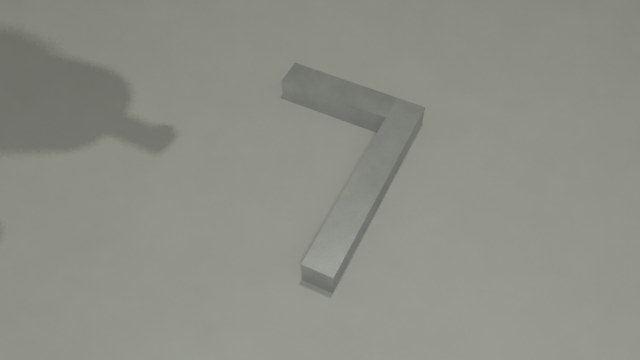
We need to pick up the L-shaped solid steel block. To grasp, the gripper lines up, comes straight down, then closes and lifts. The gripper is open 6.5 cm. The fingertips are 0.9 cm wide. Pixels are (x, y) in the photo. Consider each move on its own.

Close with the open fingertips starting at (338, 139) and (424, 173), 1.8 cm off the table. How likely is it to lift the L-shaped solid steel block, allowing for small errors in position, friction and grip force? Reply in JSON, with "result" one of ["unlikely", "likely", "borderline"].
{"result": "borderline"}

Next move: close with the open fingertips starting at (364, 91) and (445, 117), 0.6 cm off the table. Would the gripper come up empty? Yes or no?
Yes

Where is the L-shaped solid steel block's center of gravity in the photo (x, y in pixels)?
(356, 154)

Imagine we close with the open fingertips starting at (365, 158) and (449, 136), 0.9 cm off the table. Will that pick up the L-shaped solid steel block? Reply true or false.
false

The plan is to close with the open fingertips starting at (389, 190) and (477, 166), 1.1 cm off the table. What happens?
A finger hits the L-shaped solid steel block on the way in.

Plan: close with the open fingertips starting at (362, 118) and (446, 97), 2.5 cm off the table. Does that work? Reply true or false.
false

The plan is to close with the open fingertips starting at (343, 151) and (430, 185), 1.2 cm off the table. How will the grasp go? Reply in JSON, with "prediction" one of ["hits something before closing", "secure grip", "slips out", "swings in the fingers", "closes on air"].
{"prediction": "secure grip"}

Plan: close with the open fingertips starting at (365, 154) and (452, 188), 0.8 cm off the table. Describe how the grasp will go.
It's held firmly, and lifts cleanly.

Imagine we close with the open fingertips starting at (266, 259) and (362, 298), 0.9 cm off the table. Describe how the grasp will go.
It swings in the fingers, since they grip too far from its center of mass.

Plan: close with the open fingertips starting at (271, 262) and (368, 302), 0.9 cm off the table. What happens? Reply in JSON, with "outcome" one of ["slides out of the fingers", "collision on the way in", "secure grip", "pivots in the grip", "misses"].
{"outcome": "pivots in the grip"}

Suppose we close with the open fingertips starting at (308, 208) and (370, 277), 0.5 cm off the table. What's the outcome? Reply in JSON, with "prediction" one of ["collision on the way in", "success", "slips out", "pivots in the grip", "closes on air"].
{"prediction": "pivots in the grip"}
